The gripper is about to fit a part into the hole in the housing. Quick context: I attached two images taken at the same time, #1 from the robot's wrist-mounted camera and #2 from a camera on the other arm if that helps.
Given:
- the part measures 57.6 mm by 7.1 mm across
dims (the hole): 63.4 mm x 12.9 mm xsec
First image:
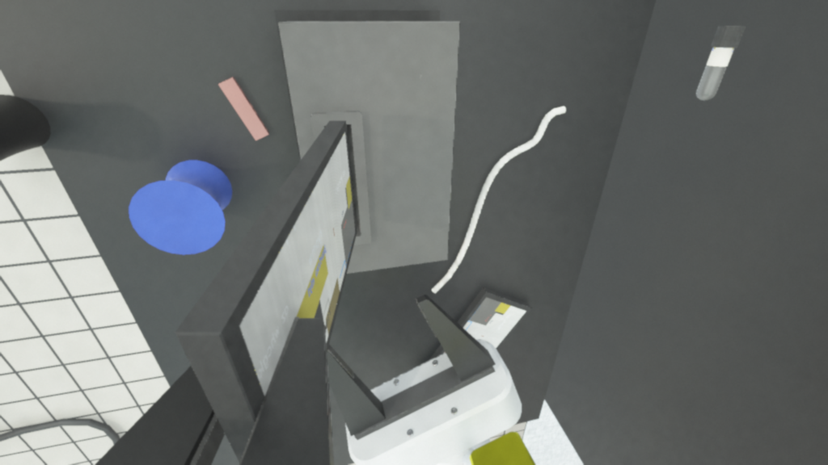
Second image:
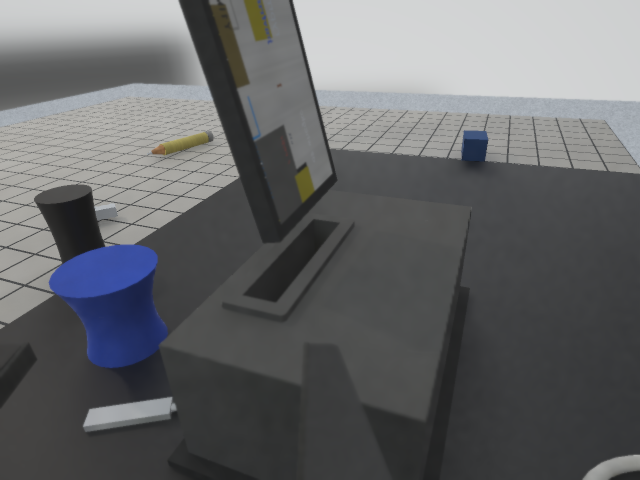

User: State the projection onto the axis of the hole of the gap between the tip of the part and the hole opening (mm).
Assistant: 15.9 mm

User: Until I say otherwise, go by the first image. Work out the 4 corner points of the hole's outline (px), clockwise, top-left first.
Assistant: (323, 125), (351, 124), (361, 236), (338, 238)

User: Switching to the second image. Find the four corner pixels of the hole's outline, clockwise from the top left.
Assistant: (313, 218), (340, 222), (276, 302), (242, 295)

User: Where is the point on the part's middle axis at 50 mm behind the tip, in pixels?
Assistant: (266, 76)

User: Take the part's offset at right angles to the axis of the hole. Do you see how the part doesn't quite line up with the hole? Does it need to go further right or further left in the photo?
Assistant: It needs to go further left.

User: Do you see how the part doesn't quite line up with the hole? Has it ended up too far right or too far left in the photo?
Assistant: It's ended up too far right.

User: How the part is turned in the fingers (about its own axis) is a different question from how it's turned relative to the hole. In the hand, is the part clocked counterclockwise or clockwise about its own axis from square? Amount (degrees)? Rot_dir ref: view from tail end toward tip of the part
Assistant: 0°

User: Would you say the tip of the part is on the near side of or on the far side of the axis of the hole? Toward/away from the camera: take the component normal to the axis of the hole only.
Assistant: far side

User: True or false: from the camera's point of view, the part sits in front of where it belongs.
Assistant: False

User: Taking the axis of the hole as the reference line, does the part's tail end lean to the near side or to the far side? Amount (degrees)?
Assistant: far side, 4°

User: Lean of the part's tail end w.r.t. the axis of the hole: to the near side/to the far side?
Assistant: far side

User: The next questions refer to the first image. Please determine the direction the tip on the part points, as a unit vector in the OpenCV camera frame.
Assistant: [0.00, -0.53, 0.85]

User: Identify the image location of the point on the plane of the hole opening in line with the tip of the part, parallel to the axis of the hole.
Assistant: (342, 169)

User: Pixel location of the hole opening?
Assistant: (344, 185)

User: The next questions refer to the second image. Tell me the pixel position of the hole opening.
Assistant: (297, 253)

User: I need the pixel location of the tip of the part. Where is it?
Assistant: (305, 208)

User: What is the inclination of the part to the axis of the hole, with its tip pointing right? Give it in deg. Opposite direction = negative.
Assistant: 12

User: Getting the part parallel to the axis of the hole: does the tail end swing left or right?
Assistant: right

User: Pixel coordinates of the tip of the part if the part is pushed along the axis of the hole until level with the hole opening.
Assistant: (307, 243)

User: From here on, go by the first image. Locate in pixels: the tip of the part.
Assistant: (344, 181)

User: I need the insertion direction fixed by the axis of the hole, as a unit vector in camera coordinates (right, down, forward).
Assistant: [-0.23, -0.49, 0.84]

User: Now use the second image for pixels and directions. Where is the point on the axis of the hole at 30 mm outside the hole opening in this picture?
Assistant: (293, 182)
